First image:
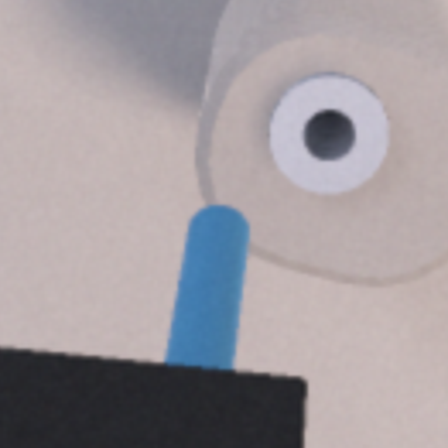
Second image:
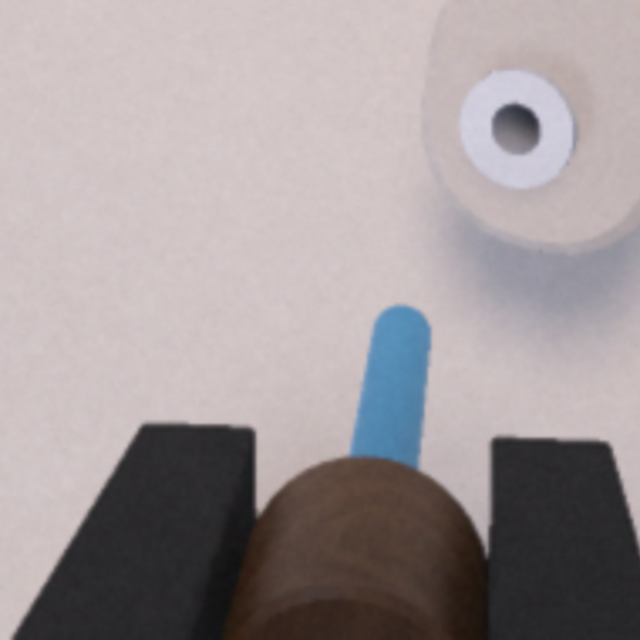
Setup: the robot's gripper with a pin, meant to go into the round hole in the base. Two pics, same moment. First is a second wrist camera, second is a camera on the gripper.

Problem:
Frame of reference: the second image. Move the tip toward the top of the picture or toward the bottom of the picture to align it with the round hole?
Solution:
up
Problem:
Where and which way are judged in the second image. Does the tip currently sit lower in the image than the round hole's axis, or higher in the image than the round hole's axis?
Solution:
lower
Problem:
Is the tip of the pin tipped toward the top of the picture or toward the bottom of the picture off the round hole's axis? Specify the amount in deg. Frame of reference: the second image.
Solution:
up, 1°
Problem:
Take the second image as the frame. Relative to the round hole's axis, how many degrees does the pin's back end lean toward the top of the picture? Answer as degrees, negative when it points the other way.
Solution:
-1
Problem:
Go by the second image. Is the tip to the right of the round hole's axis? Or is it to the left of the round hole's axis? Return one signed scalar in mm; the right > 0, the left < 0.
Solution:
-1
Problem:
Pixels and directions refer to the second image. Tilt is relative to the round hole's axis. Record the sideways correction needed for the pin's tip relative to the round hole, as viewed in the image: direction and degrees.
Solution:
Right, 15°
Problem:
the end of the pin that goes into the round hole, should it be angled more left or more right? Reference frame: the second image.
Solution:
right
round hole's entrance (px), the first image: (329, 135)
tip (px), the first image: (218, 231)
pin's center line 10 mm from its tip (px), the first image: (207, 308)
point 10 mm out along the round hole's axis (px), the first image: (331, 165)
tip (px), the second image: (401, 334)
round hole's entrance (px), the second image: (516, 129)
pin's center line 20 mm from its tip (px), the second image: (387, 434)
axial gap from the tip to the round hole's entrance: 34 mm
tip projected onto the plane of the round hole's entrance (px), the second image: (509, 225)
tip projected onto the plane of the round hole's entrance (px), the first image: (232, 117)
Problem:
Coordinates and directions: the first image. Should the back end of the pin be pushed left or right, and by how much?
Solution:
Right, 2°
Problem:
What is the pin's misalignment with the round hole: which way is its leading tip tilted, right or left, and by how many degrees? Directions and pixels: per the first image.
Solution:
Right, 2 degrees
